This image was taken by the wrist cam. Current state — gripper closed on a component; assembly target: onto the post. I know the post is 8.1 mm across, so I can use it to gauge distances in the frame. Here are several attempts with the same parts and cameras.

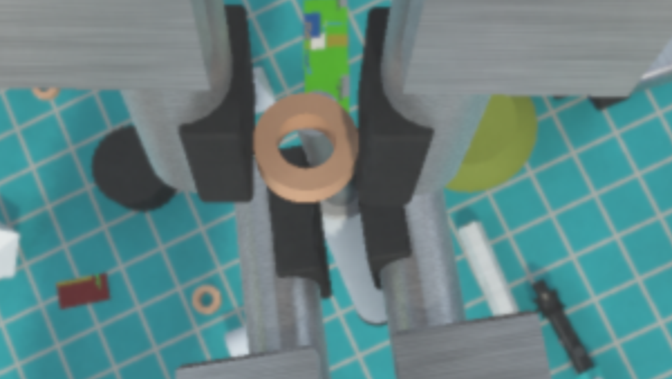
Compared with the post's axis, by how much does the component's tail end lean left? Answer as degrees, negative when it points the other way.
-8
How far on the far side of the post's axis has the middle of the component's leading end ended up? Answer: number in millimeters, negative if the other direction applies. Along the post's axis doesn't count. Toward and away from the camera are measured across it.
-12

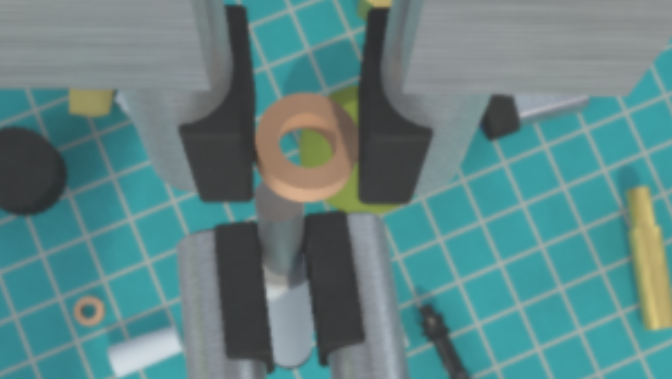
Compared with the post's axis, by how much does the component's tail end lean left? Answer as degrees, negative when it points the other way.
-6
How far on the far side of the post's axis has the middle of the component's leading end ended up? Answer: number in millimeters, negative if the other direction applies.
+2

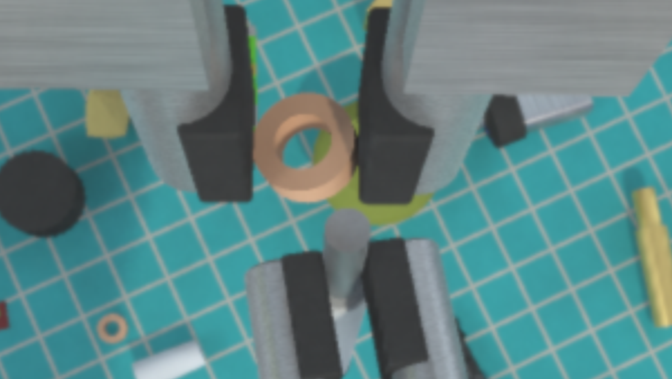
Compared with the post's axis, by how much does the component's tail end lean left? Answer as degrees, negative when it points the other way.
+13
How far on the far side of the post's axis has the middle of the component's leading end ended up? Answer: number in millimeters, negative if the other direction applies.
+3

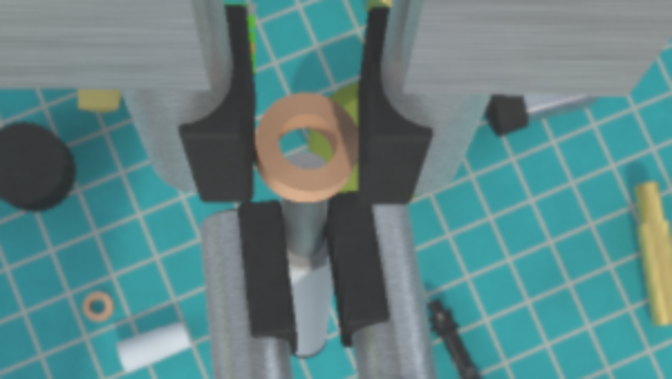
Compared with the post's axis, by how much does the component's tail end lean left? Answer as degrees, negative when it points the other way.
-6
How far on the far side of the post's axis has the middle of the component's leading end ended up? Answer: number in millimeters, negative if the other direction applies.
-1

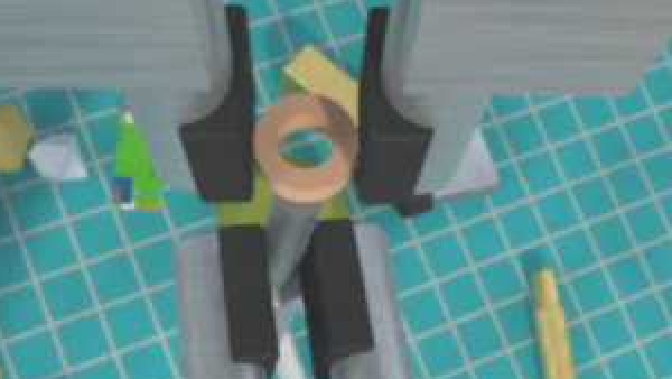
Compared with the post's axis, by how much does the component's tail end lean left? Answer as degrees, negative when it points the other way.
+6
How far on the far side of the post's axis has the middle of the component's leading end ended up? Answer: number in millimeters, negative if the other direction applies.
+2

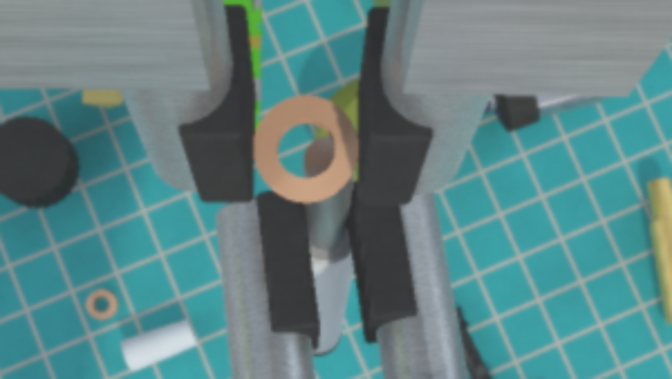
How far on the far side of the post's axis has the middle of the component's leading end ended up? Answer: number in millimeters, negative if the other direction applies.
0

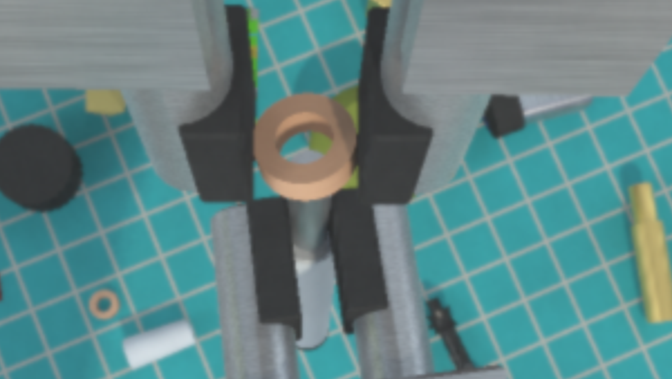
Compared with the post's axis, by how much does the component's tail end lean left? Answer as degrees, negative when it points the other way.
+7
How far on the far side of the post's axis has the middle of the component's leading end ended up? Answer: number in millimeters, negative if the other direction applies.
-6

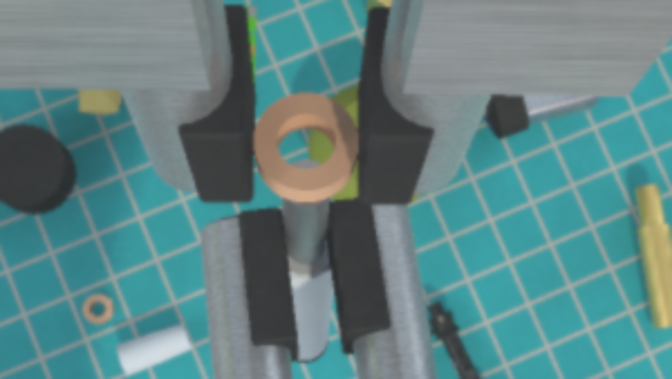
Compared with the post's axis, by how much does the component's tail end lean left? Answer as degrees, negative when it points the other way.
0
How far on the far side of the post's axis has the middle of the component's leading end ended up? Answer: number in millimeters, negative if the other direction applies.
0
